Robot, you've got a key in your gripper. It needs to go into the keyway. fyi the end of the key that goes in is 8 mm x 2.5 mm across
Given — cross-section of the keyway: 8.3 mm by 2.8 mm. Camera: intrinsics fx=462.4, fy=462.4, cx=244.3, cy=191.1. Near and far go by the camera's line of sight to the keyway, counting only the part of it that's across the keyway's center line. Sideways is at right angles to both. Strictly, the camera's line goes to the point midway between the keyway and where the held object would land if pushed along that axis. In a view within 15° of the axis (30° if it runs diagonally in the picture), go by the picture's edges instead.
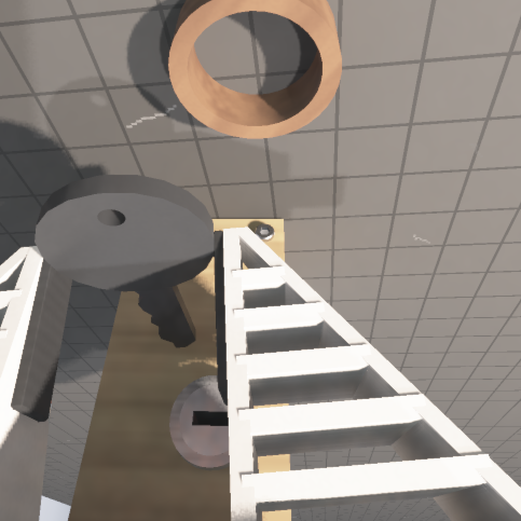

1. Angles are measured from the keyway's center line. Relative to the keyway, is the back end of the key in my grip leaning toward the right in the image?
No
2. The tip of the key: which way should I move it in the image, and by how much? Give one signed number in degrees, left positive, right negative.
2.9°
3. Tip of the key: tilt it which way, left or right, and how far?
2.9° to the left
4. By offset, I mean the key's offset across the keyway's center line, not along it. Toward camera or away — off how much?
17.6 mm away from the camera.
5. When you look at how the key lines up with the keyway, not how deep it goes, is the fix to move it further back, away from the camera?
No
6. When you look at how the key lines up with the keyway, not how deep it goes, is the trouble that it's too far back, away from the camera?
Yes
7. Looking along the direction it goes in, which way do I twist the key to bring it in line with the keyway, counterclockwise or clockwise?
Twist it 5.6° clockwise.
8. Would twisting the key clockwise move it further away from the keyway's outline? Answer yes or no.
No
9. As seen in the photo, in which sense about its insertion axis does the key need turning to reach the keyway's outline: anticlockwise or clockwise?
clockwise
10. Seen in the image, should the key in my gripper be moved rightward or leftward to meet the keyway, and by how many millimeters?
Rightward, 0.6 mm
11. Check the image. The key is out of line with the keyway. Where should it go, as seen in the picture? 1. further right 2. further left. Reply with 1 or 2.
1
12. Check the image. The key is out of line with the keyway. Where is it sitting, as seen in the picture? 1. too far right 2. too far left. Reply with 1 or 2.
2
